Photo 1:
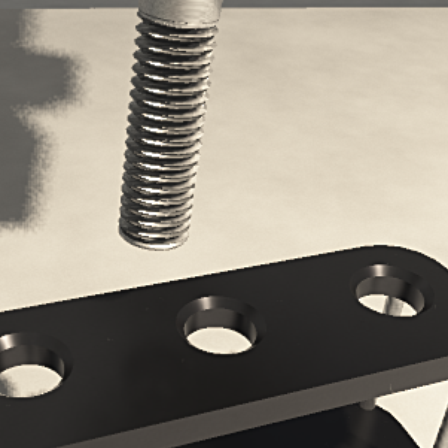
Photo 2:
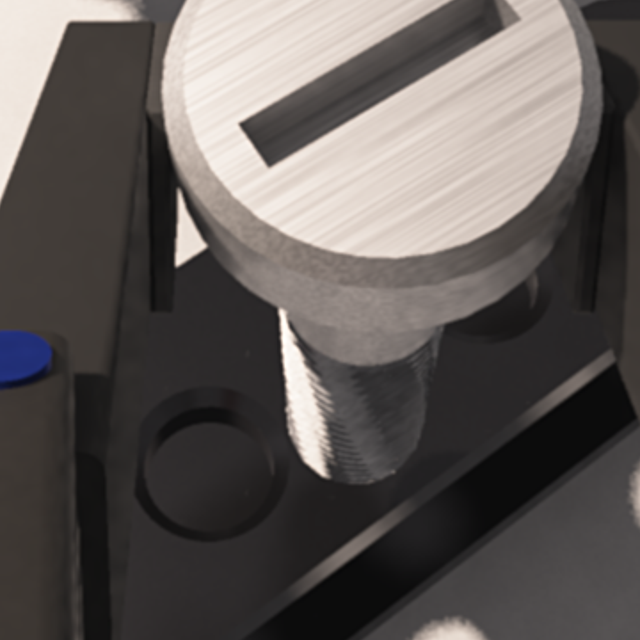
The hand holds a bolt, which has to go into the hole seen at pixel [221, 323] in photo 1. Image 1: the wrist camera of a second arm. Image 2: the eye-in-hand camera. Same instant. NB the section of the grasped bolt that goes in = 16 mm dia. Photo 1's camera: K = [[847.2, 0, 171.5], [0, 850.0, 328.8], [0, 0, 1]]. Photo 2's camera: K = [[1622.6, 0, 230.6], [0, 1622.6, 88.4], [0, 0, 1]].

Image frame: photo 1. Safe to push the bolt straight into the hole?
No. Tilt the bolt's back end 4 degrees to the left and 6 degrees nearer to the camera, pivoting on its lower end. Shift the bolt 1.67 cm to the right and 0.54 cm nearer to the camera. Then push it straight in.

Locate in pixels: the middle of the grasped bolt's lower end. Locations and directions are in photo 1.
[152, 234]

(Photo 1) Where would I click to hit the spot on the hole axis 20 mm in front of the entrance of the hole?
[229, 250]

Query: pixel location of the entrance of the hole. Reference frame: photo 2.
[208, 462]

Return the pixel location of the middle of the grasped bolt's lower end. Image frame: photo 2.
[354, 419]

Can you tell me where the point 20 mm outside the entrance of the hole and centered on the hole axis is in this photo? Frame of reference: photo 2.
[205, 402]

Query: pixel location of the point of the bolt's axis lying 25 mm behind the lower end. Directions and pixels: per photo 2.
[359, 355]

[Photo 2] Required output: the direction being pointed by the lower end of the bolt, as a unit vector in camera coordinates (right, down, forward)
[0.05, 0.45, 0.89]

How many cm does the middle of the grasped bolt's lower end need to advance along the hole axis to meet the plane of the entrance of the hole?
1.92 cm

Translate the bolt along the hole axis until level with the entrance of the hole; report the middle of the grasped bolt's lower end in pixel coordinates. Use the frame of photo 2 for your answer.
[345, 475]

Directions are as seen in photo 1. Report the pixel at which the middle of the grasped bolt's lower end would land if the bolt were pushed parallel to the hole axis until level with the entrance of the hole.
[149, 303]

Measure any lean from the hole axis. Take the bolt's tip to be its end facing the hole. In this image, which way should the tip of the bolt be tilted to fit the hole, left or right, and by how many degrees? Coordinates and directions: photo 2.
Left, 2 degrees
